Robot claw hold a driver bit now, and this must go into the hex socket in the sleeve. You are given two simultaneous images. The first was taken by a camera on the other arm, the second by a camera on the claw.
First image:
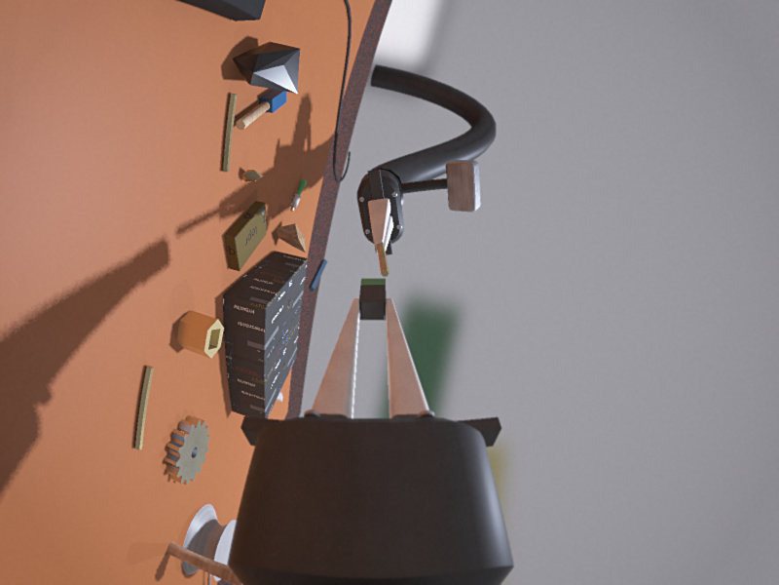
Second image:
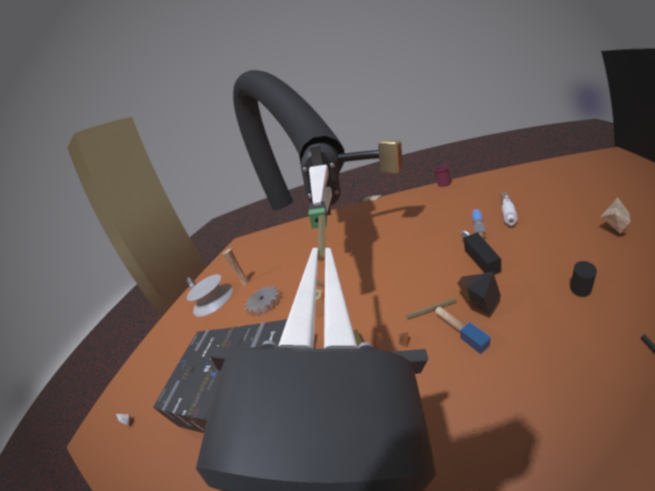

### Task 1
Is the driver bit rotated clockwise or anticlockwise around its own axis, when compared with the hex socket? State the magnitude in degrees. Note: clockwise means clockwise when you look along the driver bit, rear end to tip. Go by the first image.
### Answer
Can't tell exactly from this view: somewhere between 10° clockwise and 20° anticlockwise. I'd look again from closer, or from another side.

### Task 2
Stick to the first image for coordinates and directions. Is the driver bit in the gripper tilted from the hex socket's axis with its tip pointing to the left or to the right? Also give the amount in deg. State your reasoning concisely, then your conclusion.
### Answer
Tip at [385, 273]
30 mm back along its center line: [381, 253]
If it were straight, that would be at [384, 253]
The difference has a component of 2.5 px to the left
At about 1.43 px/mm, that's 2.5 / 1.43 = 1.7 mm
Its rear end leans asin(1.7 / 30) = 3° that way, so its tip points to the right
Final answer: Right, 3°

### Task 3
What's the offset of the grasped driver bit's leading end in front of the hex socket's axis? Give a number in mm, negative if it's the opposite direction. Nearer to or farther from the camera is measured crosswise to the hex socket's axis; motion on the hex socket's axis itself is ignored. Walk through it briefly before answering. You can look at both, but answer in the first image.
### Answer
The first image: tip at [385, 273], hex socket at [373, 288]
The second image: tip at [321, 217], hex socket at [317, 220]
Let g be the gap along the axis, d the offset away from the first image's camera, and s the offset to the right in the first image
s ≈ 7.2 mm
In the first image it looks 9.2 mm out along the axis: 0.51 g - 0.86 d + 0.03 s = 9.2
In the second image it looks 2.9 mm across the axis (right is positive): -0.98 d - 0.22 s = 2.9
Solving: g = 9.9 mm, d = -4.6 mm
Final answer: 4.6

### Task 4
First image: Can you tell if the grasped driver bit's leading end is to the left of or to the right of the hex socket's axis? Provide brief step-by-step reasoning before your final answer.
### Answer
Tip at [385, 273], hex socket at [373, 288]
Gap along the axis ≈ 9.8 mm
Pushed straight in, it lands at [385, 281]
Its miss has a component of 12.2 px to the right
Scale that way ≈ 1.7 px/mm
Offset = 12.2 / 1.7 = 7.2 mm
Final answer: Right

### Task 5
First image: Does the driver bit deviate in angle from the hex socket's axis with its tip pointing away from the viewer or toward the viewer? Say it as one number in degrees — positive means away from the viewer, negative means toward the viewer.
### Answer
0

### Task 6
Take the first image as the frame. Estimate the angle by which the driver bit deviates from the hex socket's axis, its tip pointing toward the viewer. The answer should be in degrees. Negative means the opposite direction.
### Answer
0
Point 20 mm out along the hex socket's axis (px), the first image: [373, 272]
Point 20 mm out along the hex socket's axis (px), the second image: [317, 232]
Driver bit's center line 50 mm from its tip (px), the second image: [321, 257]
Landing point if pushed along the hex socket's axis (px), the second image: [322, 212]
